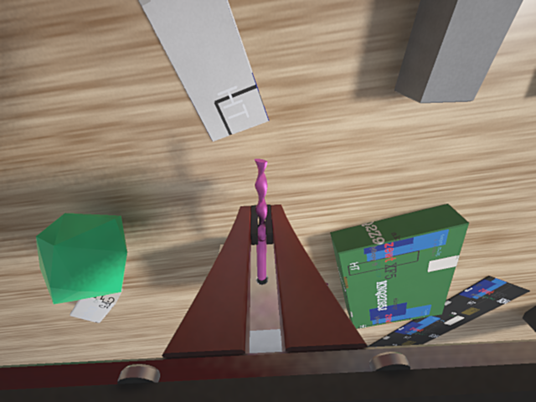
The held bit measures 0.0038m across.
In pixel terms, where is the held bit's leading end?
(261, 276)
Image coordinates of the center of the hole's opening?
(262, 279)
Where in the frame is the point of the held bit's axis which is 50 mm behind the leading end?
(260, 179)
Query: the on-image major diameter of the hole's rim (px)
11 px
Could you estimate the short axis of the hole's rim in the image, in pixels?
10 px
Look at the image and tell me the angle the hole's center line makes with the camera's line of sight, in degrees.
33°
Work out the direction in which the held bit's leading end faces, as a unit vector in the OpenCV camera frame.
[0.00, 0.78, 0.62]
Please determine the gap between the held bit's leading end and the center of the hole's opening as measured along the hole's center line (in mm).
7.1 mm
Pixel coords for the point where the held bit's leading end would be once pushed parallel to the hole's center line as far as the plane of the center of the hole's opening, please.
(262, 285)
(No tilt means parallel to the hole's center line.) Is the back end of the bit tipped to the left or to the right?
right
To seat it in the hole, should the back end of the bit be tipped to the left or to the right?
left
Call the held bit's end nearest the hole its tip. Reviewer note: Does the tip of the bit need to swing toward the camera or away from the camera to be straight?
The tip needs to swing 2° toward the camera.
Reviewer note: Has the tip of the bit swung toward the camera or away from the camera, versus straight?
The tip has swung 2° away from the camera.
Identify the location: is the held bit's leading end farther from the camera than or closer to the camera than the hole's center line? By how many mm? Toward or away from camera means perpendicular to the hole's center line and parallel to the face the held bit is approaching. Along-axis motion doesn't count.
closer, 3.4 mm
